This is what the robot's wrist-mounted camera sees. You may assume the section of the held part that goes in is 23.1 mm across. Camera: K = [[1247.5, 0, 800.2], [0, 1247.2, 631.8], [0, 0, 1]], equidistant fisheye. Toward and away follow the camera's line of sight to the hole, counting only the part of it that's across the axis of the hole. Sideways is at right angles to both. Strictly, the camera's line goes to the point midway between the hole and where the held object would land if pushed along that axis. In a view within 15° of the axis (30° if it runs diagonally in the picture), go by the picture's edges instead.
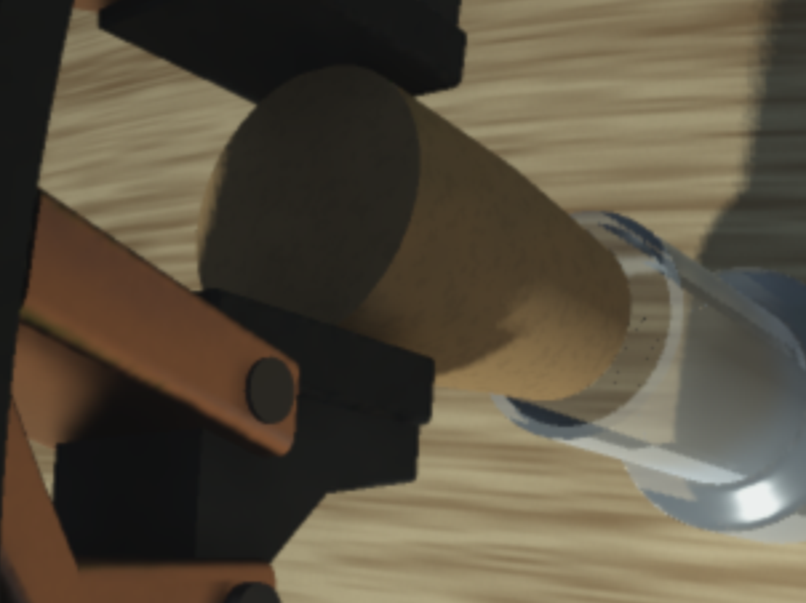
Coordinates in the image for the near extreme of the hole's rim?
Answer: (658,362)
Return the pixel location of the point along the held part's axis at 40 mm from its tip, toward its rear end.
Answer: (322,212)
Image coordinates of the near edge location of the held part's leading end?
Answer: (621,347)
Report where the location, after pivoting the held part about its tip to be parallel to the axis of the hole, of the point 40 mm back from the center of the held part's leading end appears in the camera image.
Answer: (320,212)
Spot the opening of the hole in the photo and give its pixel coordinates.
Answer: (575,323)
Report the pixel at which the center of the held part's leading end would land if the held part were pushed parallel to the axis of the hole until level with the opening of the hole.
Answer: (574,325)
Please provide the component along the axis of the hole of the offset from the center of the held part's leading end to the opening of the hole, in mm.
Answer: 4.8 mm
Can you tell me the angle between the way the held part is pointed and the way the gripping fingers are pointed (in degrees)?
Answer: 0°
